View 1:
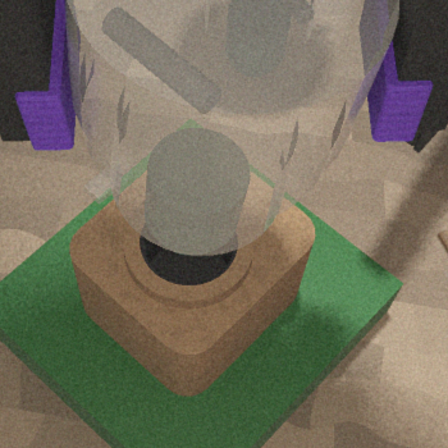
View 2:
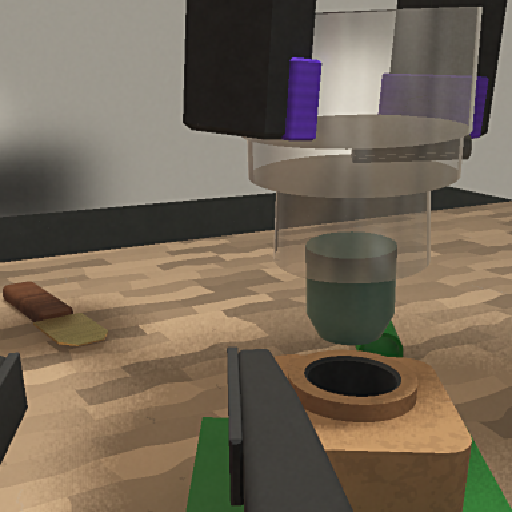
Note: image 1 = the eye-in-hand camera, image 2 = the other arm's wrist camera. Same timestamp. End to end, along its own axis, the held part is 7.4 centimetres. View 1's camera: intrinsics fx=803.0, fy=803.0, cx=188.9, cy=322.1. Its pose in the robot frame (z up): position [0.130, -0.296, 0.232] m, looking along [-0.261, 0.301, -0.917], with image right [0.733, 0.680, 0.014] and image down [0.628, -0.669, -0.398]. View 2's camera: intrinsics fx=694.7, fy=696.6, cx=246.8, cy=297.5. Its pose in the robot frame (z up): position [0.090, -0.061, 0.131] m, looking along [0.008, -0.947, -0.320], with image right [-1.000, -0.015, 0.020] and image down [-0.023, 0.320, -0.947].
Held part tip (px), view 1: (189,225)
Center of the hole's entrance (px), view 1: (188,241)
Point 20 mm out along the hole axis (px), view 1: (190,198)
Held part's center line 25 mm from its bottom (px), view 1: (200,164)
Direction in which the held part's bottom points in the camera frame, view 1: [-0.09, 0.40, 0.91]
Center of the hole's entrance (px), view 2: (352,374)
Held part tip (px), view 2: (349,331)
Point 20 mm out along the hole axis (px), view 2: (357,300)
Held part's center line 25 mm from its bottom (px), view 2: (351,235)
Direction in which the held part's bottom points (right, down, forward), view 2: [0.04, 0.93, 0.37]
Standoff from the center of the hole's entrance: 11 mm
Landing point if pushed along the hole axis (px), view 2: (346,372)
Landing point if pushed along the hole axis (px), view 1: (188,248)

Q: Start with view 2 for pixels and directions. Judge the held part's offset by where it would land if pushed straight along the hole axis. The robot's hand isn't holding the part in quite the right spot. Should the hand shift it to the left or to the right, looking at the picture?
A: It should shift it to the right.

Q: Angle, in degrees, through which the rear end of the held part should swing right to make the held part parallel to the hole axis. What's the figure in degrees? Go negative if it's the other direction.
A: +2.7

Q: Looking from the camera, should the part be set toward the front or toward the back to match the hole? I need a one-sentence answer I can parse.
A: It should be set toward the front.

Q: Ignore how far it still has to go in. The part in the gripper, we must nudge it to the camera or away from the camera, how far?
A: To the camera, 1 mm.

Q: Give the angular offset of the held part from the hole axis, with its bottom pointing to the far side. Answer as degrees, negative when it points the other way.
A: +3.5

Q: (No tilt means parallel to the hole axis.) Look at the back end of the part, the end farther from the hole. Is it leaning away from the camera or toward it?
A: Toward it
